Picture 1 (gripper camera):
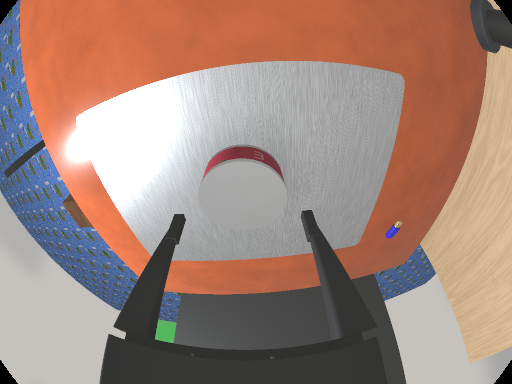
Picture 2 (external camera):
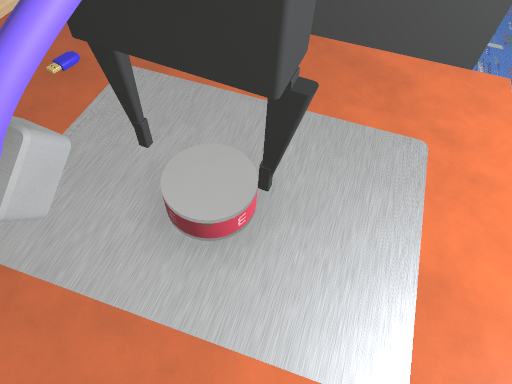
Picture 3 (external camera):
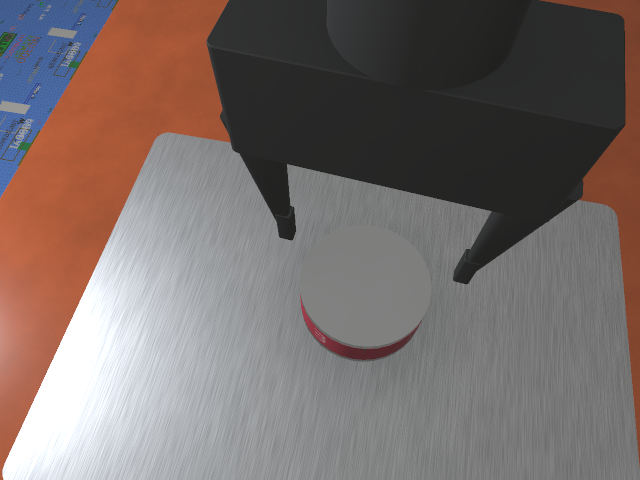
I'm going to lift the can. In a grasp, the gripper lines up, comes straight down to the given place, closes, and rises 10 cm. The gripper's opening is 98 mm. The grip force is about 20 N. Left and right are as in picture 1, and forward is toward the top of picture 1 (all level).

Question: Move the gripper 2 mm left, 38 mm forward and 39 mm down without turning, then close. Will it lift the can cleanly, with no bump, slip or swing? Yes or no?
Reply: No

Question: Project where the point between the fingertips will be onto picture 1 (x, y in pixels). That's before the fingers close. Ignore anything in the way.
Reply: (238, 152)

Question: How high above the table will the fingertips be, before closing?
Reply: 22 mm
